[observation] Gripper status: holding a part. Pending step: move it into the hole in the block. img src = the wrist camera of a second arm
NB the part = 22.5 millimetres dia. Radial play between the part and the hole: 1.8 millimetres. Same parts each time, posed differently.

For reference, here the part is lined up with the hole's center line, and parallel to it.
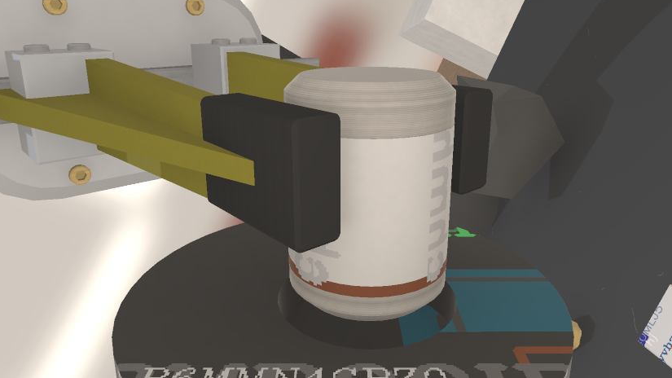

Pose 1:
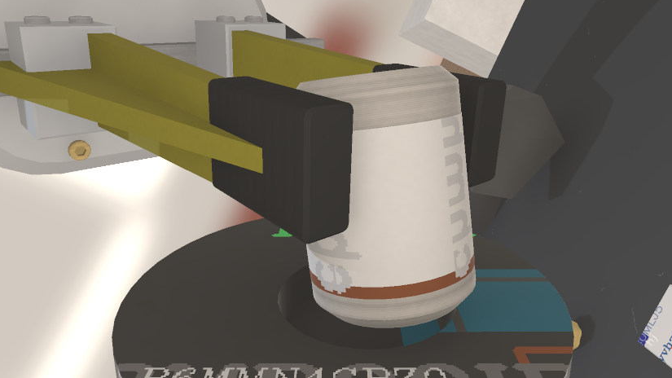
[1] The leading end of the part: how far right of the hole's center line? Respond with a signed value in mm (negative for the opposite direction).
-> 4.0
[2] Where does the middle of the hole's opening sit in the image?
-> (366, 294)
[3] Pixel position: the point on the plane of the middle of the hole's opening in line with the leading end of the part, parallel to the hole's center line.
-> (394, 307)
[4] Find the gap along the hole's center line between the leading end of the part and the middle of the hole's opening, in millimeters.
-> 1.8 mm

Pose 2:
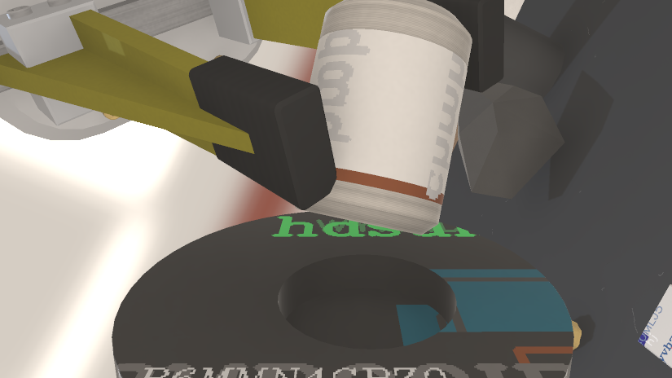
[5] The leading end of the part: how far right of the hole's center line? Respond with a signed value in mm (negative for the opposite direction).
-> -1.3
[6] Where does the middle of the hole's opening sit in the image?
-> (366, 294)
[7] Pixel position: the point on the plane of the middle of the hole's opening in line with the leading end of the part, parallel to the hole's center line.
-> (358, 288)
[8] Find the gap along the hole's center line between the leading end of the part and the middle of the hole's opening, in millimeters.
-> 10.8 mm

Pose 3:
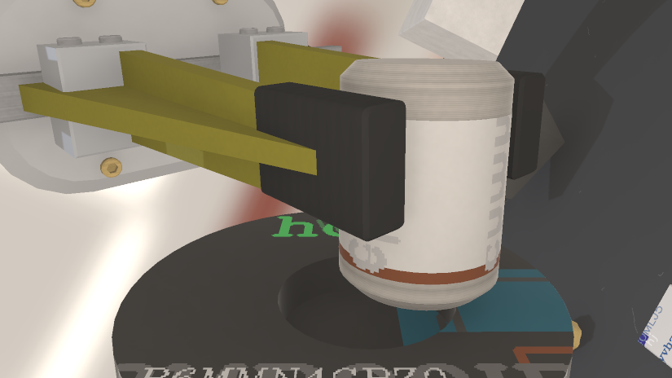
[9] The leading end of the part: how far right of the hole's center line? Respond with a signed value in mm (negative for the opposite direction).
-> 7.2
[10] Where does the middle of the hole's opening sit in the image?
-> (366, 294)
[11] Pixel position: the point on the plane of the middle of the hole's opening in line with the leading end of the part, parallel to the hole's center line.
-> (415, 296)
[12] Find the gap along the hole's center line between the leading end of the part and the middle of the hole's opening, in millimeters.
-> 3.1 mm

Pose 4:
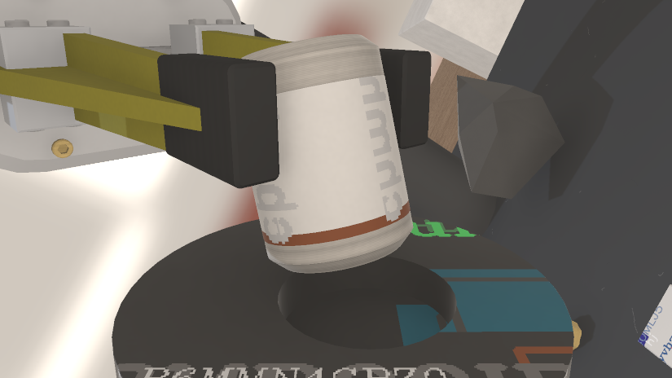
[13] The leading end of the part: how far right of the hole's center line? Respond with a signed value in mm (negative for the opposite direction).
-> -3.6
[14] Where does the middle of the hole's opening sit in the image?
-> (366, 294)
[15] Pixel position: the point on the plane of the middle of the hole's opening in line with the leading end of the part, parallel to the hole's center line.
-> (342, 280)
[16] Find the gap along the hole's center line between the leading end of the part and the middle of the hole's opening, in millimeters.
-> 5.0 mm

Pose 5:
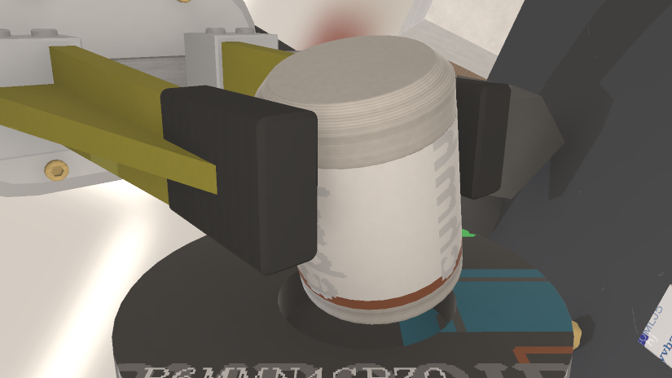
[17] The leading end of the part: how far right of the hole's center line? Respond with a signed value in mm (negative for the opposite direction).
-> 2.1
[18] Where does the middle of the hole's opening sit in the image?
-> (366, 294)
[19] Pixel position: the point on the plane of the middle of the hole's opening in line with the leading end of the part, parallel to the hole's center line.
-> (380, 301)
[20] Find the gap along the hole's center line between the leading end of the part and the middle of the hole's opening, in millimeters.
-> 5.1 mm
